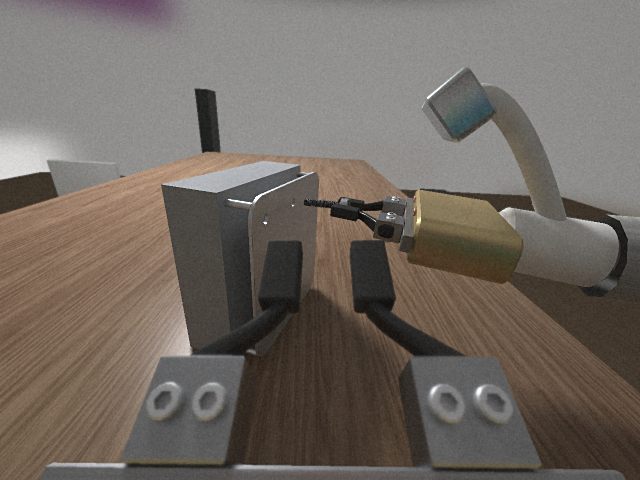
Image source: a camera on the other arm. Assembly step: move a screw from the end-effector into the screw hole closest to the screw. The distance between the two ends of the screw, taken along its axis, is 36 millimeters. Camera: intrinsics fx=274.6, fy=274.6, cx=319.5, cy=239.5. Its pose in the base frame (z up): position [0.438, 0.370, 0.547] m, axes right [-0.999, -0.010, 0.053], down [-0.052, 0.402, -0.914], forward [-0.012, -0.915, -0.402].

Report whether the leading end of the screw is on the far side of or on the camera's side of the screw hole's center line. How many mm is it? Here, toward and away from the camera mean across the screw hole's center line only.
1.5 mm to the far side

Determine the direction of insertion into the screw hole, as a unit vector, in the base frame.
[0.95, -0.31, 0.00]

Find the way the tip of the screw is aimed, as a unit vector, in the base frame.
[0.94, -0.33, -0.05]

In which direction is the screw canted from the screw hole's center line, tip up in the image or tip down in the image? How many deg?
3° down

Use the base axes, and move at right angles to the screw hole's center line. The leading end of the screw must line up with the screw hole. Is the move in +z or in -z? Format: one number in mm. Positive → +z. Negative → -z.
-0.9

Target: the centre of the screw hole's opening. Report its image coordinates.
[293, 202]

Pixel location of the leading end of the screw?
[304, 202]

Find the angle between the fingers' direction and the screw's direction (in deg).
7

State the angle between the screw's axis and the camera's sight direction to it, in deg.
68

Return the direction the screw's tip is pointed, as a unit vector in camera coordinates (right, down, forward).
[-0.94, -0.13, 0.32]

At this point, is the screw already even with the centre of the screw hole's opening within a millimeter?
no

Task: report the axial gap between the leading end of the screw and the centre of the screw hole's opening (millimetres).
9.0

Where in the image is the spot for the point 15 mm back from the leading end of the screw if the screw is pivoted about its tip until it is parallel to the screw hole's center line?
[322, 204]

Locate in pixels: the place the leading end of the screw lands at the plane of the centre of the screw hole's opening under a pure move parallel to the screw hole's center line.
[294, 200]
